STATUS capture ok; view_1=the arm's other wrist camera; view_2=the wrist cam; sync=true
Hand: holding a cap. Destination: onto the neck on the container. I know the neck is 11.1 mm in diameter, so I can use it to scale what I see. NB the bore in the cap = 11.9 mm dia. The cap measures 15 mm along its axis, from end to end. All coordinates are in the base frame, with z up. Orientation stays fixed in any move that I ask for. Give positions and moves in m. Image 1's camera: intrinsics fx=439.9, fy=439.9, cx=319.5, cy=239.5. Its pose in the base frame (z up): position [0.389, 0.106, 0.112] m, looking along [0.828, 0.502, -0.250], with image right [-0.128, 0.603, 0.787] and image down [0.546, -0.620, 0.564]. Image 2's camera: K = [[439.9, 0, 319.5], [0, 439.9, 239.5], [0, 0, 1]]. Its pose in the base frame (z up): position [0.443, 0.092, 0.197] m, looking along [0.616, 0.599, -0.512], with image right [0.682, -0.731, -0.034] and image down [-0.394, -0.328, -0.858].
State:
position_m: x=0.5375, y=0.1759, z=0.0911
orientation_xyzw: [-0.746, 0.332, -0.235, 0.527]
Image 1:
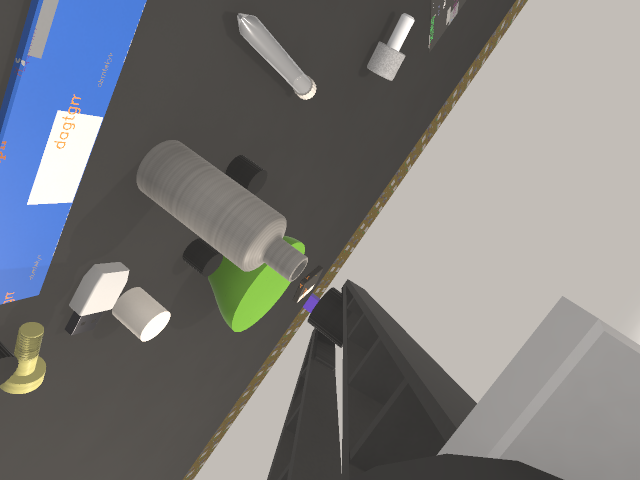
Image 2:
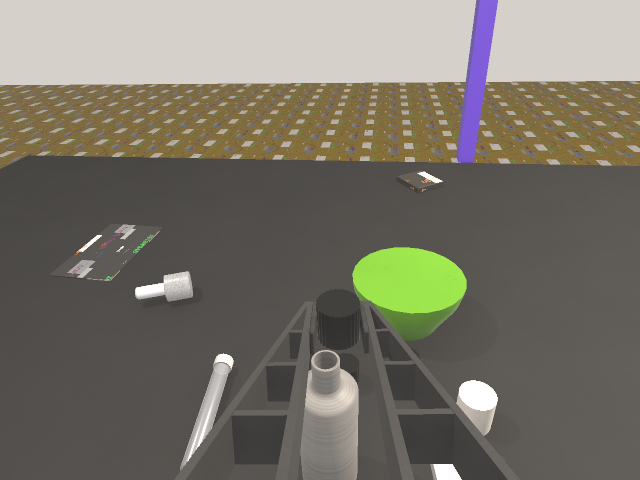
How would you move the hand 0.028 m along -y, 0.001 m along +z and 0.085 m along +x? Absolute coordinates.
x=0.6225, y=0.1479, z=0.0921
